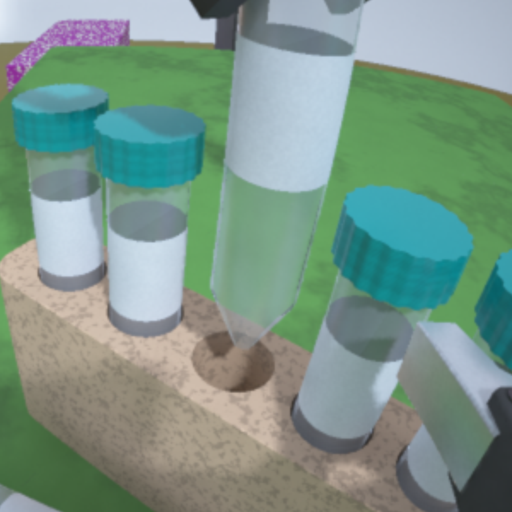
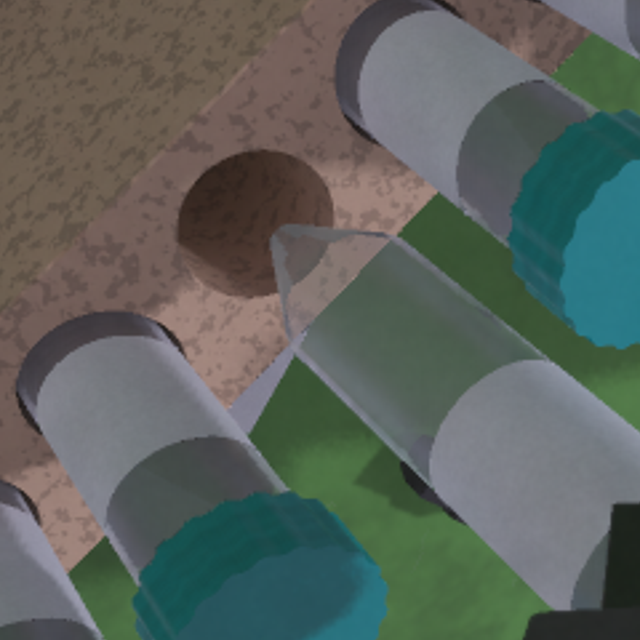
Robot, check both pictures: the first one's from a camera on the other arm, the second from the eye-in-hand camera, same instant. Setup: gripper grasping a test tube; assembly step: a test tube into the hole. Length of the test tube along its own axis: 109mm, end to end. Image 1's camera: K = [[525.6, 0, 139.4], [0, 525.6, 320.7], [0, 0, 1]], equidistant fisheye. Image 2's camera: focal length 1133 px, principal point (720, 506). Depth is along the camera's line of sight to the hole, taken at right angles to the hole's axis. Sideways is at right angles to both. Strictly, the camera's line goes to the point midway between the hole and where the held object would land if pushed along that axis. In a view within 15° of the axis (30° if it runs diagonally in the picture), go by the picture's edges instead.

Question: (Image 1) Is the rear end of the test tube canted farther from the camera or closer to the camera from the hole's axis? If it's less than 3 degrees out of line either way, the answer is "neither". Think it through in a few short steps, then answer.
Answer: If it were straight, the test tube would be seen about 47° from end-on
It's seen about 43° from end-on
Its rear end leans 47 - 43 = 4° closer to the camera, so its tip points farther from the camera
=> Closer
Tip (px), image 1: (243, 341)
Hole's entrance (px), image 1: (233, 360)
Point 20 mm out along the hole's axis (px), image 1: (243, 306)
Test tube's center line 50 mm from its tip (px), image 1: (274, 180)
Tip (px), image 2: (288, 241)
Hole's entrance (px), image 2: (259, 226)
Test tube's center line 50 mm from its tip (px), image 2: (487, 420)
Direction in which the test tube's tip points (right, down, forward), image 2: [-0.68, -0.56, 0.47]
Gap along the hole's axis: 8.0 mm
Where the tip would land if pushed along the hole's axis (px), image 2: (264, 217)
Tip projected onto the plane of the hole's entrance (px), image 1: (238, 362)
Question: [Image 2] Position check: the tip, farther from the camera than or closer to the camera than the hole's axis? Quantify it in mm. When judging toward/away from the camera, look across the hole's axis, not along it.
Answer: Closer, 0.5 mm
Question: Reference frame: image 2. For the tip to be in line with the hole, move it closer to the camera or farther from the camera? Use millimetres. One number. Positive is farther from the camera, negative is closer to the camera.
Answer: 0.5
